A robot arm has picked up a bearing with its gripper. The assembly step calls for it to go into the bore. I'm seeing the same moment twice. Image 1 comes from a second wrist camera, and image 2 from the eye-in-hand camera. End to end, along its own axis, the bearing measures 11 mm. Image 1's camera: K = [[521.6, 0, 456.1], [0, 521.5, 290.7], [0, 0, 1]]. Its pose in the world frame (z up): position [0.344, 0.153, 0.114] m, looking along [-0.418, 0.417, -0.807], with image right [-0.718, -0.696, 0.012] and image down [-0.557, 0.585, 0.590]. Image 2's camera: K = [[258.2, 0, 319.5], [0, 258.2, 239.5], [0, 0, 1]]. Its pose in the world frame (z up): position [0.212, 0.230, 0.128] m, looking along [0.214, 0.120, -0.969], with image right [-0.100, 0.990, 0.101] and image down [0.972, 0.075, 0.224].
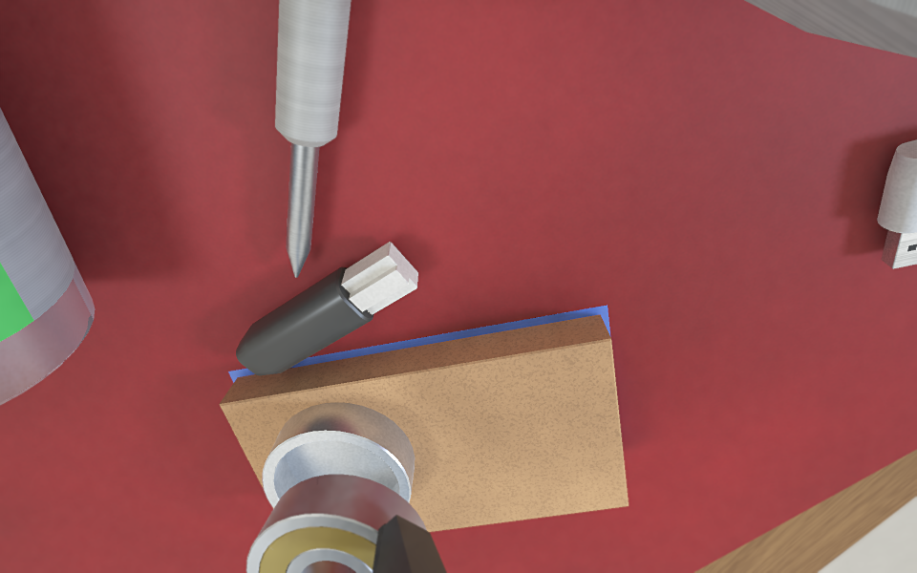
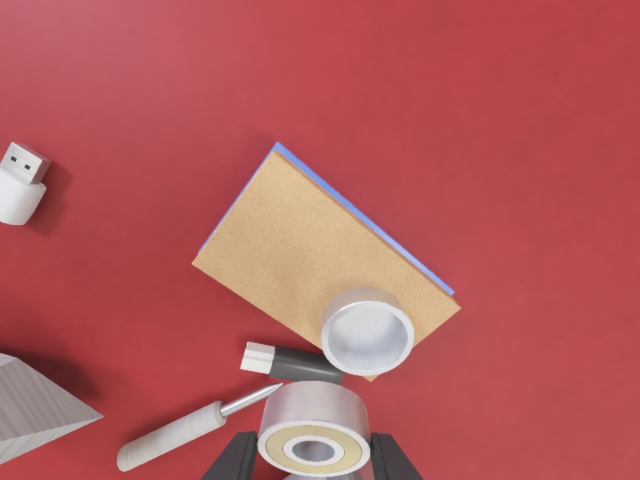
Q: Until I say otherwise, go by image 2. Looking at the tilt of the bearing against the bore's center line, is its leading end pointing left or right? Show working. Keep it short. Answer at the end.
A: Leading end at x=315, y=412
10 mm back along its center line: x=313, y=448
If it were straight, that would be at x=314, y=445
The difference has a component of 1.8 px left
At about 3.35 px/mm, that's 1.8 / 3.35 = 0.5 mm
Its rear end leans asin(0.5 / 10) = 3° that way, so its leading end points right
Answer: Right

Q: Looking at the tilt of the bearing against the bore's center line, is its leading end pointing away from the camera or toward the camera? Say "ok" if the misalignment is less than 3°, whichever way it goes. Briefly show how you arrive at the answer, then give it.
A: If it were straight, the bearing would be seen about 55° from end-on
It's seen about 62° from end-on
Its rear end leans 62 - 55 = 7° away from the camera, so its leading end points toward the camera
Answer: Toward

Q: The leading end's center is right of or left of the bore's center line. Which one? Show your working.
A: Leading end at x=315, y=412, bore at x=367, y=341
Gap along the axis ≈ 30.6 mm
Pushed straight in, it lands at x=317, y=344
Its miss has a component of 50.0 px left
Scale that way ≈ 2.27 px/mm
Offset = 50.0 / 2.27 = 22.0 mm
Answer: Left
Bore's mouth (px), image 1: x=336, y=489
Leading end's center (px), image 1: x=349, y=541
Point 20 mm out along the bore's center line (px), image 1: x=317, y=554
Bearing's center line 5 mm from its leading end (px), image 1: x=342, y=561
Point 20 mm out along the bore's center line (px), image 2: x=376, y=380
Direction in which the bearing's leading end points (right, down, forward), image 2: [0.05, -0.47, 0.88]
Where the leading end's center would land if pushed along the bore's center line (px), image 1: x=374, y=438

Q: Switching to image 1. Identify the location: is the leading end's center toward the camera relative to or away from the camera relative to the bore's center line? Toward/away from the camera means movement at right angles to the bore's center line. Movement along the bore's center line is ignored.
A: Toward

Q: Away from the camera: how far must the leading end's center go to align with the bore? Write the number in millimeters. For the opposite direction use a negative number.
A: +21.1
